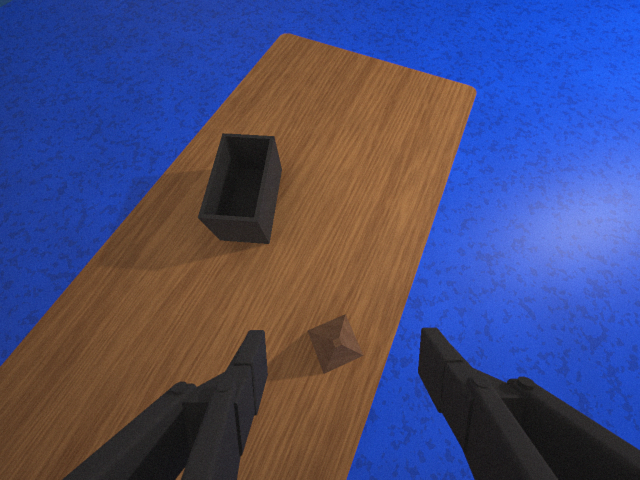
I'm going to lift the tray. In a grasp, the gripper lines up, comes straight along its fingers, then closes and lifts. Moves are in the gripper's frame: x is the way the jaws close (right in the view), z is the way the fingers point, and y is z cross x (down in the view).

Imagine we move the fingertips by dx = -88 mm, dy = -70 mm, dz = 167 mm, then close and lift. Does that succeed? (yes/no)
yes

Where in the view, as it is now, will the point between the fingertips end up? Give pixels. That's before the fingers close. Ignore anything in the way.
(246, 193)
